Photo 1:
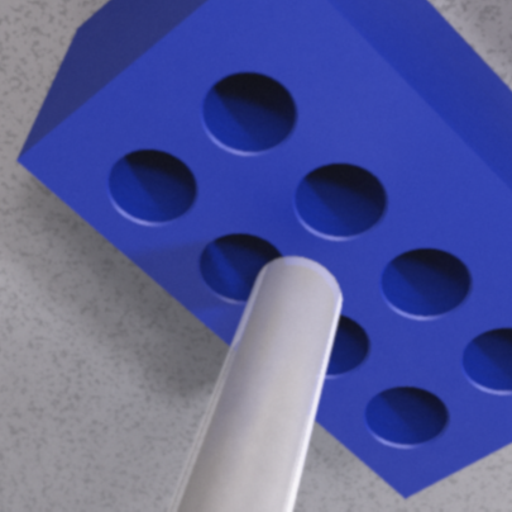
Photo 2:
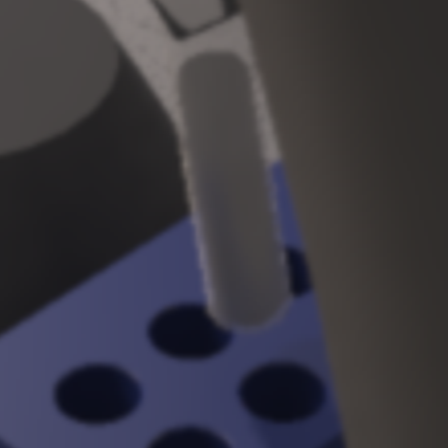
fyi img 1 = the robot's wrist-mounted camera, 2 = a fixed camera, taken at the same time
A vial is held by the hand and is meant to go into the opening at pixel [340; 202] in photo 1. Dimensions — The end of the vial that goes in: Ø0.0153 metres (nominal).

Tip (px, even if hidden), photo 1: (298, 291)
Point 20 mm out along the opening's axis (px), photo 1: (342, 276)
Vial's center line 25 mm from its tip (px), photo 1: (270, 383)
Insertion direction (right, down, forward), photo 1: [0.11, -0.45, 0.89]
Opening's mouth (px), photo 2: (191, 330)
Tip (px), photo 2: (250, 305)
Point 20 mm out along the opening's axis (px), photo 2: (191, 248)
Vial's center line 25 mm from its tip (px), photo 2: (236, 216)
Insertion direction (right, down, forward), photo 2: [-0.03, 0.86, 0.51]
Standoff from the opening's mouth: 0.012 m
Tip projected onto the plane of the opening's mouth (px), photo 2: (250, 353)
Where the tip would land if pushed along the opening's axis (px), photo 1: (300, 248)

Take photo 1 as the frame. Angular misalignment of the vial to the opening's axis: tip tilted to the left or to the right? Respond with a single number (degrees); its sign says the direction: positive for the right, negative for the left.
9

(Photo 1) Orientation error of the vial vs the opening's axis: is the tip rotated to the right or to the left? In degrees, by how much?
9° right

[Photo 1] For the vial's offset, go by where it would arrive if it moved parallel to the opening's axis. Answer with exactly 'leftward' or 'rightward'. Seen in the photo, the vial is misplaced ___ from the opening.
leftward

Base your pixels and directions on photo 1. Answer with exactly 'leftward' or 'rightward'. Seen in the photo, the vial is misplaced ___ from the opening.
leftward

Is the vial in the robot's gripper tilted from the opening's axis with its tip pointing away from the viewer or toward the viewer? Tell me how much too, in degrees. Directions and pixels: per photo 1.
7° away

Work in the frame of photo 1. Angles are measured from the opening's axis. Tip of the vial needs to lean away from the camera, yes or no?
No

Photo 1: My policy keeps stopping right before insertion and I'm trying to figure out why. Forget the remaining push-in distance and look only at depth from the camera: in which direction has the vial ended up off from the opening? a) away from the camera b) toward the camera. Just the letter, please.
a

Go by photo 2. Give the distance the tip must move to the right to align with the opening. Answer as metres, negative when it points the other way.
-0.011

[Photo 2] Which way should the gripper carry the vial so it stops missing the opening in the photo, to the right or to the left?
It should carry it to the left.
